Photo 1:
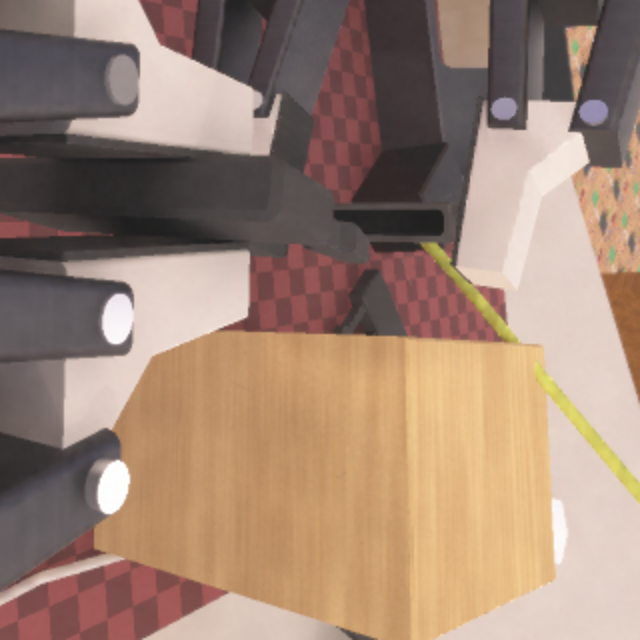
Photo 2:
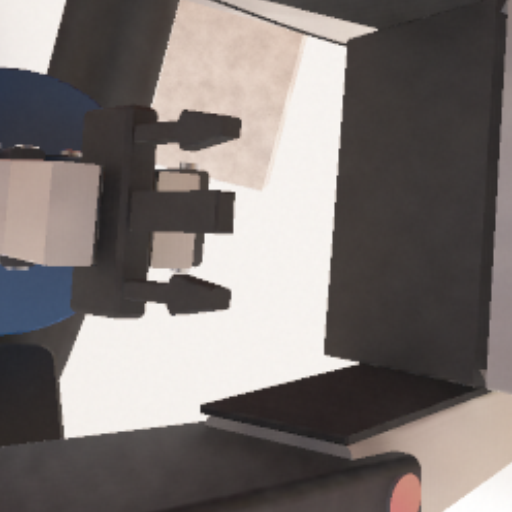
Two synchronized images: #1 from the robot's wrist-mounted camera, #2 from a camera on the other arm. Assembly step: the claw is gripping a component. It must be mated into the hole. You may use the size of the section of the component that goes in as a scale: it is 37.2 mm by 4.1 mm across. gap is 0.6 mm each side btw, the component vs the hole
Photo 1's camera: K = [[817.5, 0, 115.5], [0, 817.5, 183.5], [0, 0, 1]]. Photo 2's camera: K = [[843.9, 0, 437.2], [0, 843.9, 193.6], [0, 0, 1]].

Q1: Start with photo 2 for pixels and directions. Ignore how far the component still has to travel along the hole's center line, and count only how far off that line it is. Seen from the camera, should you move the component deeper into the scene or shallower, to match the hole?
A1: Shallower
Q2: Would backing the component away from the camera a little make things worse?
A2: Yes
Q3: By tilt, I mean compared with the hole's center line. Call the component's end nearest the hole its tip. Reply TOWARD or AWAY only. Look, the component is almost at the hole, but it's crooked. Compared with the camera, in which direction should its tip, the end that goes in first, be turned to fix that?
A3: TOWARD
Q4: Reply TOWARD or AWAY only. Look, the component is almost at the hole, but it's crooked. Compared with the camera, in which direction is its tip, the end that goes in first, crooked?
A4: AWAY
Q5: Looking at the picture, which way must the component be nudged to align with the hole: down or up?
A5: Up
